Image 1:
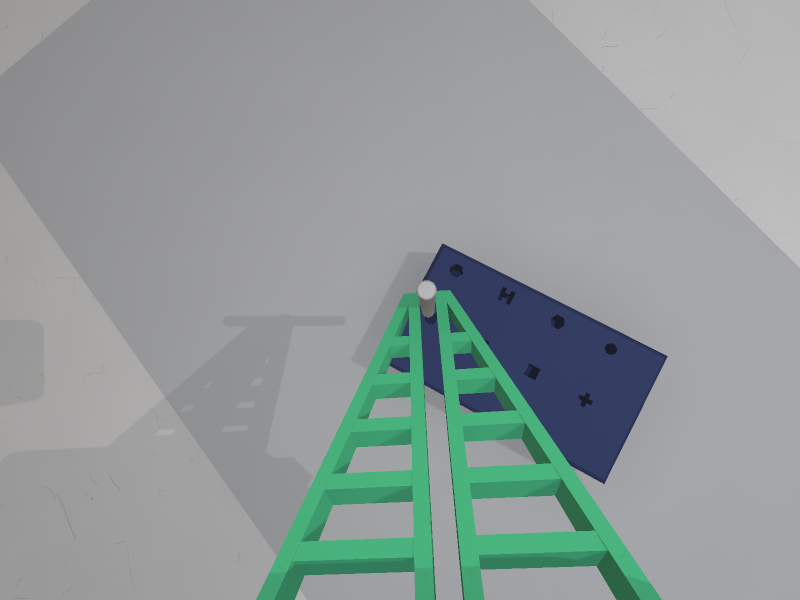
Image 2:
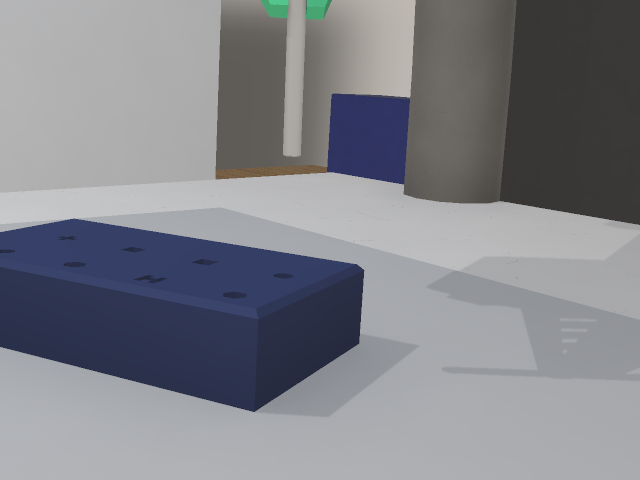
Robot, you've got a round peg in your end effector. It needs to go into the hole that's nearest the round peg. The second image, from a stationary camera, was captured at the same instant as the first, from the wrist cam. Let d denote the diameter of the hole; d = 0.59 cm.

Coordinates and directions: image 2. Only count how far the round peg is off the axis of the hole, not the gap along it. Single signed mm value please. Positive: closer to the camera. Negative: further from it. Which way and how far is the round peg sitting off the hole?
0.8

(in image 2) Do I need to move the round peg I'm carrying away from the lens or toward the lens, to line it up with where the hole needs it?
I need to move it away from the lens.

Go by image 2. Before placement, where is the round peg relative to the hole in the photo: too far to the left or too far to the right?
It's too far to the right.
